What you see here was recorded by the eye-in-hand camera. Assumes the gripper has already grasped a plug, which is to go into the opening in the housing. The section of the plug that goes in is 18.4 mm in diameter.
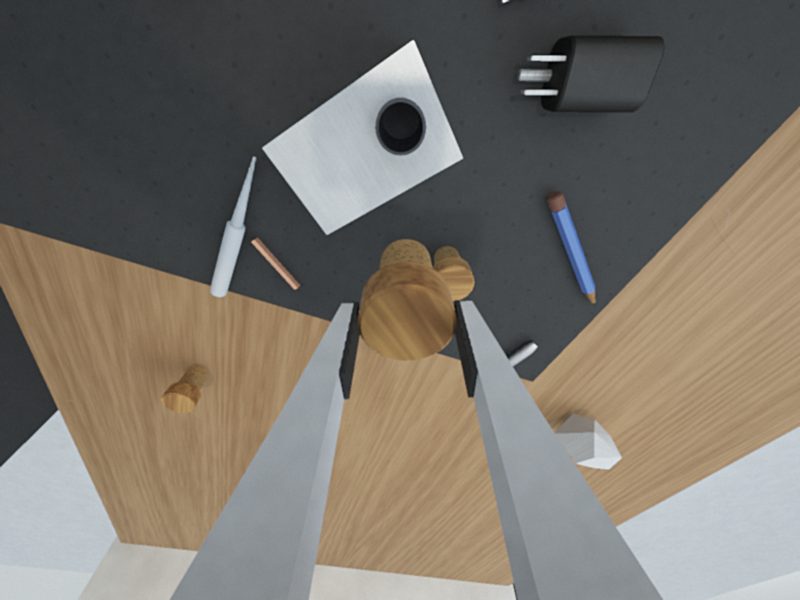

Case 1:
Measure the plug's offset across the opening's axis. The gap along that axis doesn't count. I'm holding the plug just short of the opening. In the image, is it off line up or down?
down

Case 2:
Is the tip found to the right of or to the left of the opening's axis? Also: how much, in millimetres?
1.9 mm right
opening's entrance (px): [400, 128]
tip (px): [405, 261]
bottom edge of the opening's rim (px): [400, 152]
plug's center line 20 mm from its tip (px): [406, 294]
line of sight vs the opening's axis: 8°

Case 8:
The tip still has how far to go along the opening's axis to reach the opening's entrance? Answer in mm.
Hard to tell from nearly end-on: about 44 to 60 mm. A side view would settle it.
